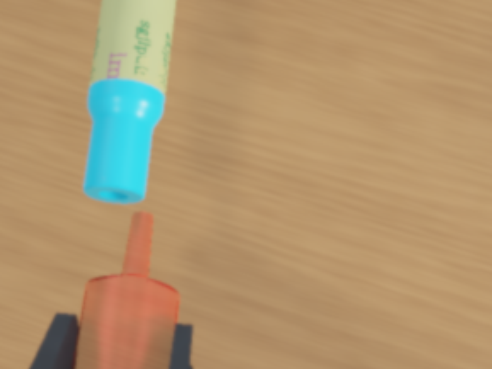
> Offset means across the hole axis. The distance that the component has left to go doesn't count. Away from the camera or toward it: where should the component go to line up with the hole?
Toward it
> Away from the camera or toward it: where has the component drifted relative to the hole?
Away from it
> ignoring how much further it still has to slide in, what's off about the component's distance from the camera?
it's too far
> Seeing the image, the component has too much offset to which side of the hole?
The right
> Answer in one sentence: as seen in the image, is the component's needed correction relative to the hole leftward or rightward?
Its needed correction is leftward.
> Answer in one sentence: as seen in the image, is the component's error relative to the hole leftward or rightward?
Its error is rightward.
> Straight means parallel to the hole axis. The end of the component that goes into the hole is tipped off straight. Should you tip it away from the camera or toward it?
toward
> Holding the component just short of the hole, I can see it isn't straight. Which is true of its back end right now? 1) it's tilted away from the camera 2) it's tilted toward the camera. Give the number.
2
